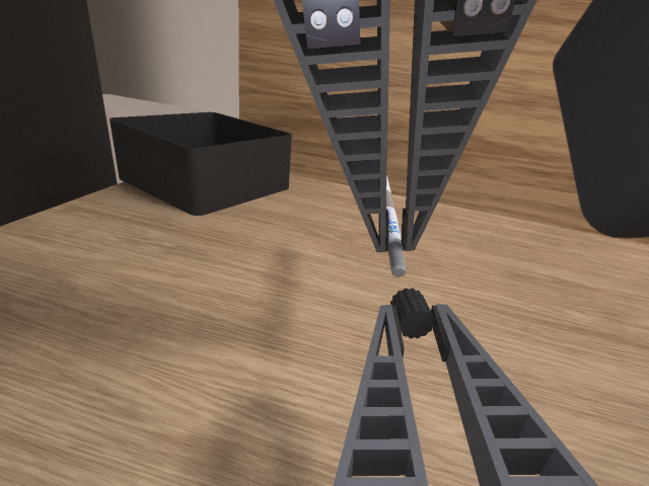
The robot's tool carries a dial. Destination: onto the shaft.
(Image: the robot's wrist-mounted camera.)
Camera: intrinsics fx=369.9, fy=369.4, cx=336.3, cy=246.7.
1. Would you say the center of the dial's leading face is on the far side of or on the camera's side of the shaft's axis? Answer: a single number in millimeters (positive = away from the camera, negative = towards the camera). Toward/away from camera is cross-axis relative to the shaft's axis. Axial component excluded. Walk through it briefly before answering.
Leading end at (407, 301), shaft at (399, 272)
Gap along the axis ≈ 23.5 mm
Pushed straight on, it lands at (400, 268)
Its miss has a component of 4.2 px towards the camera
Scale that way ≈ 1.69 px/mm
Offset = 4.2 / 1.69 = 2.5 mm
Answer: -2.5

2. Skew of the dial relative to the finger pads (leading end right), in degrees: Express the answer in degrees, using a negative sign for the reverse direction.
-5

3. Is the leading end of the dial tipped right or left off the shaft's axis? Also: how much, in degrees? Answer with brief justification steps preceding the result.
Leading end at (407, 301)
10 mm back along its center line: (413, 317)
If it were straight, that would be at (410, 318)
The difference has a component of 3.4 px right
At about 2.58 px/mm, that's 3.4 / 2.58 = 1.3 mm
Its tail end leans asin(1.3 / 10) = 7° that way, so its leading end points left
Answer: 7° left
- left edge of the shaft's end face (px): (394, 273)
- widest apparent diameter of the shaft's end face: 10 px
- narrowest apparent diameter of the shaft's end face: 8 px
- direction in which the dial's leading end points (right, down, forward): [-0.09, -0.48, 0.87]
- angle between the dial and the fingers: 7°
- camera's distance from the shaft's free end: 17.8 cm
